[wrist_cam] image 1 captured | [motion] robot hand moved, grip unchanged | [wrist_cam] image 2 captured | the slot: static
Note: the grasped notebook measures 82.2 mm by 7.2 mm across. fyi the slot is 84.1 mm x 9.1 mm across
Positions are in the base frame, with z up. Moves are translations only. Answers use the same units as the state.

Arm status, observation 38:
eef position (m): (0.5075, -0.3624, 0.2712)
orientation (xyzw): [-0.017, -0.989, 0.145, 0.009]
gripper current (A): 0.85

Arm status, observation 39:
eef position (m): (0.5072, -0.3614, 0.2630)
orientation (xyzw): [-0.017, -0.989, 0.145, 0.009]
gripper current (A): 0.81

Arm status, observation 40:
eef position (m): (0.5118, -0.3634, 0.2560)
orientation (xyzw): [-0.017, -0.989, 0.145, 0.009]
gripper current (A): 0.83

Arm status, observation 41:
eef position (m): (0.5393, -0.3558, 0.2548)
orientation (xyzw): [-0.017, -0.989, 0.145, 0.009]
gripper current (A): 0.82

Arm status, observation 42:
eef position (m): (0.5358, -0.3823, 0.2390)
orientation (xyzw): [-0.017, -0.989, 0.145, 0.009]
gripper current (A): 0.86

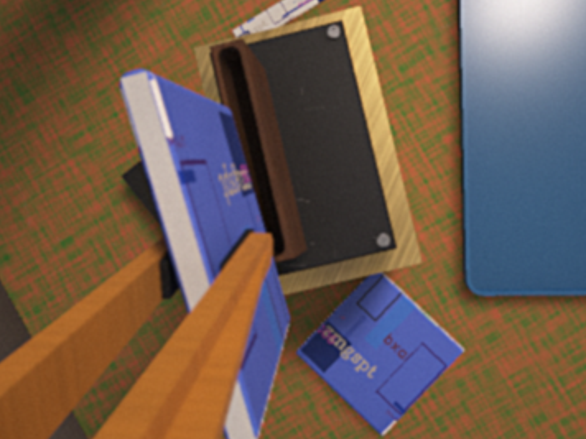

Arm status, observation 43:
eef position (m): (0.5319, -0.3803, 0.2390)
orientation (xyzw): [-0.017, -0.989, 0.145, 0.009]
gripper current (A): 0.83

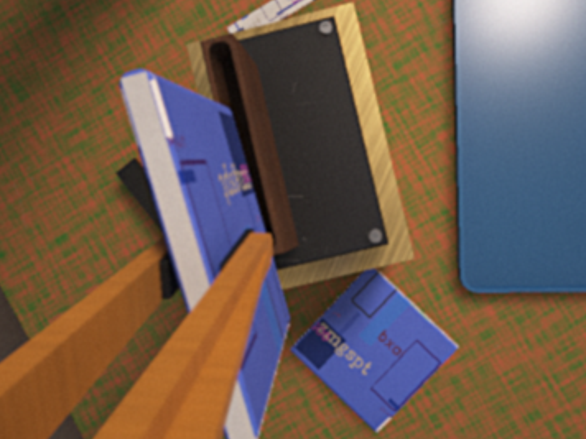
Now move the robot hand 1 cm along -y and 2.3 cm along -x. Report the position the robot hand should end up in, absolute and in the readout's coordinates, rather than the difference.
(0.5089, -0.3903, 0.2390)
